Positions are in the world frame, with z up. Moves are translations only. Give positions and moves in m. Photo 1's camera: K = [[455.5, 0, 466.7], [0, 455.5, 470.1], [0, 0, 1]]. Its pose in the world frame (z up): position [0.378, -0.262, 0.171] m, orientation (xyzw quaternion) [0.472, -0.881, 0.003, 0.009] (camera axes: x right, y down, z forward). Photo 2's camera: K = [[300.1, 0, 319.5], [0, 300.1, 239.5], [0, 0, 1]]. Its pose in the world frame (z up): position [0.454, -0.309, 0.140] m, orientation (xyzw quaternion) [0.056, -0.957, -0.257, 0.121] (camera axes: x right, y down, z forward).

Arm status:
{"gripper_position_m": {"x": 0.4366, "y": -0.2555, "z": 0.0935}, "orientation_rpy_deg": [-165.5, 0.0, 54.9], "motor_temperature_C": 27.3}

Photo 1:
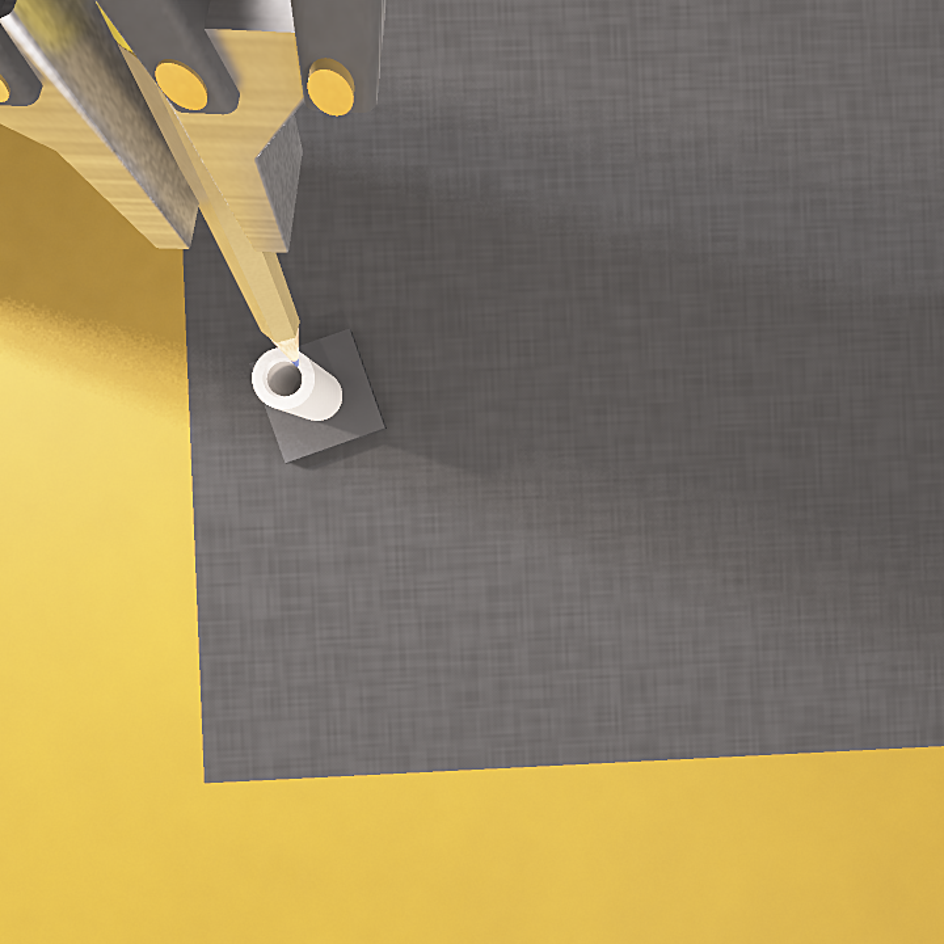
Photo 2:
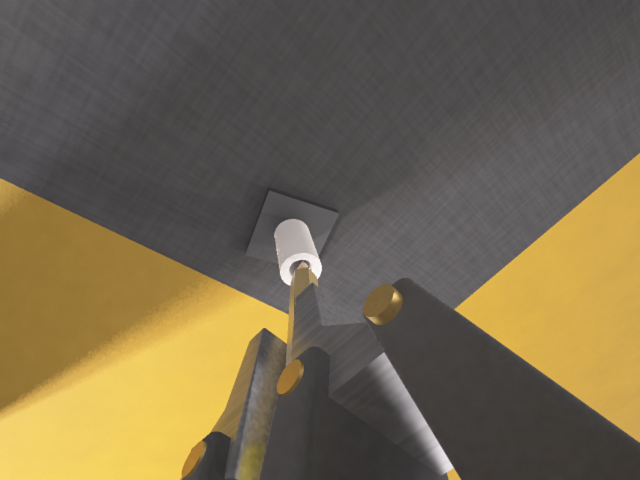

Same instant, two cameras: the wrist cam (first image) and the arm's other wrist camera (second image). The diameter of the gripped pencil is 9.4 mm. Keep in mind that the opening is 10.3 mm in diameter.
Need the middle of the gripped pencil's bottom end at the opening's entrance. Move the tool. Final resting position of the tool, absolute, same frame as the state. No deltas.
{"x": 0.4363, "y": -0.2498, "z": 0.0918}
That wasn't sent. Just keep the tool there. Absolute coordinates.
{"x": 0.4366, "y": -0.2555, "z": 0.0935}
